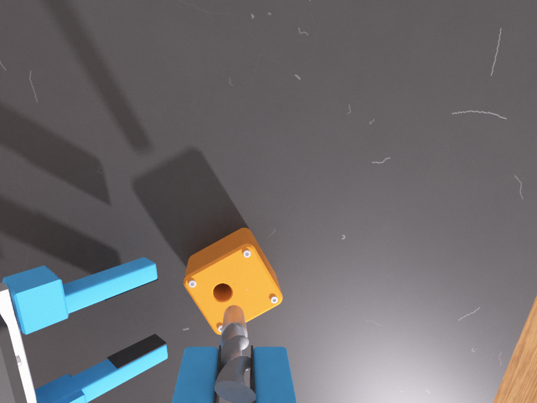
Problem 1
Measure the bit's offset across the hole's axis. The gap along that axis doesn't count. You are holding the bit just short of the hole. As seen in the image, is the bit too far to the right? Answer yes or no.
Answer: Yes

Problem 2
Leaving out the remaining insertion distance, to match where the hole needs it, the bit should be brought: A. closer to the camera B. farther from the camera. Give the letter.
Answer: A

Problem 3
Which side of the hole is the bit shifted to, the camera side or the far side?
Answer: The far side, 4.4 mm.

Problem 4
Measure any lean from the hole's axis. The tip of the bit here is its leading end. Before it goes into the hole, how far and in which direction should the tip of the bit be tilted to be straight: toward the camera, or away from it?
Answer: 20° toward the camera

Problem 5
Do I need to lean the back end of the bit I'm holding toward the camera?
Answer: No.
